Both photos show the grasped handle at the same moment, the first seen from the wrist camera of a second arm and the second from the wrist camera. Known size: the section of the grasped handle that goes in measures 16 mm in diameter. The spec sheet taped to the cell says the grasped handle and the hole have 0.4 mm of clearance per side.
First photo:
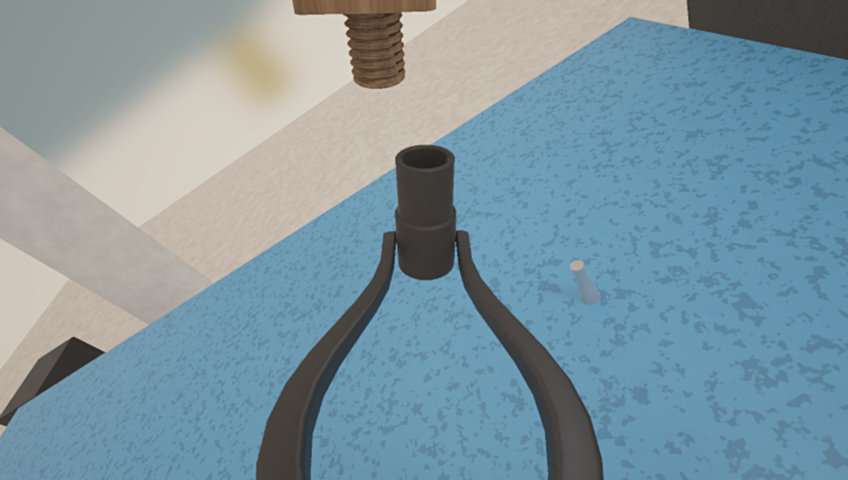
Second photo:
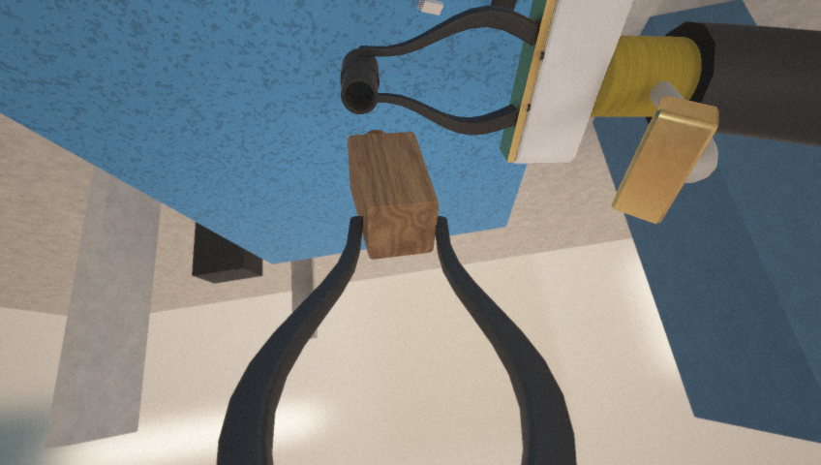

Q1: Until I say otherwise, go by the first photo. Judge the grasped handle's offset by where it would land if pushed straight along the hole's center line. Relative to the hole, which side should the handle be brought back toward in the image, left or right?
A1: Right
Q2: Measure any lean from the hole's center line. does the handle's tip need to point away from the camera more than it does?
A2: no
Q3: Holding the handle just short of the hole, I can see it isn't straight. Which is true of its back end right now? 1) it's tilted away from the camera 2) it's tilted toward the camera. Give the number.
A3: 2
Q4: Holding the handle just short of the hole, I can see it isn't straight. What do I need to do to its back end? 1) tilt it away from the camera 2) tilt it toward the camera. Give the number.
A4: 1
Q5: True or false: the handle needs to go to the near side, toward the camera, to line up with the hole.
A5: False
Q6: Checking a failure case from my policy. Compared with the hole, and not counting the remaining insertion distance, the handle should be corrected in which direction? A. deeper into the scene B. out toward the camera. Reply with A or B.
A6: A
